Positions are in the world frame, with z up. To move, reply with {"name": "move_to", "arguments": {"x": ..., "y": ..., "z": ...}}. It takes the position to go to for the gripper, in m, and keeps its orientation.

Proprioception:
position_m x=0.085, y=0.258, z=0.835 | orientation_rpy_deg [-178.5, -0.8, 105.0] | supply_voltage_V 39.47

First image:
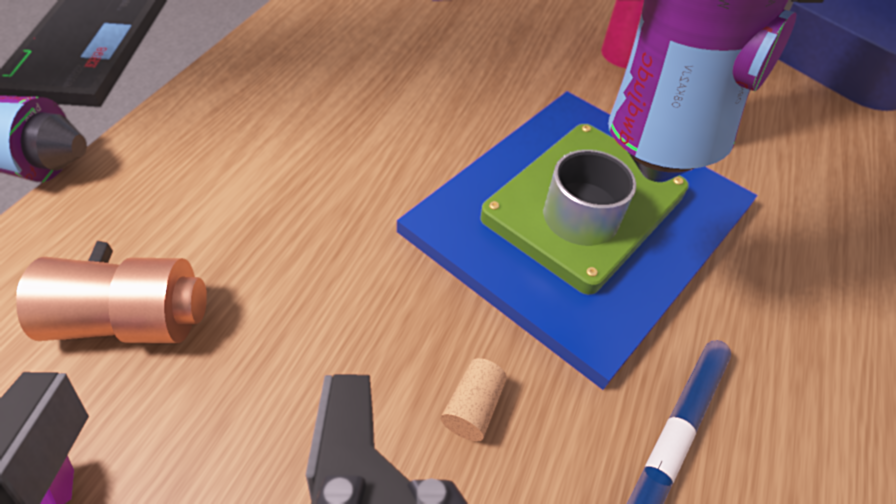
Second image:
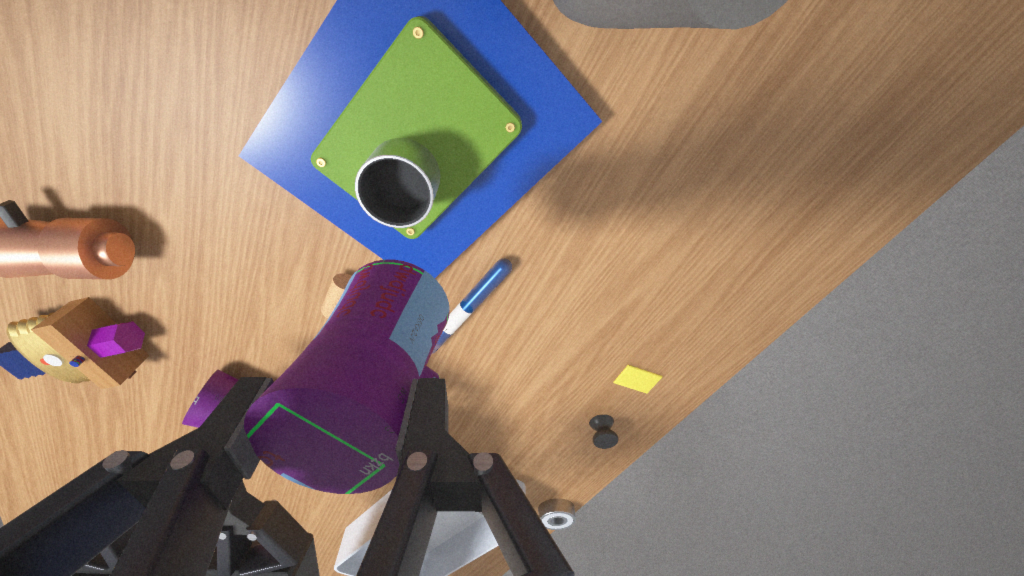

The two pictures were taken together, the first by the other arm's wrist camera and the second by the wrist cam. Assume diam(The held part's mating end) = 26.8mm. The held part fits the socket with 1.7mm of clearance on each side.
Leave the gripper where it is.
{"name": "move_to", "arguments": {"x": 0.085, "y": 0.258, "z": 0.835}}
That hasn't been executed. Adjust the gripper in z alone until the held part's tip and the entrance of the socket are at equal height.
{"name": "move_to", "arguments": {"x": 0.085, "y": 0.258, "z": 0.805}}
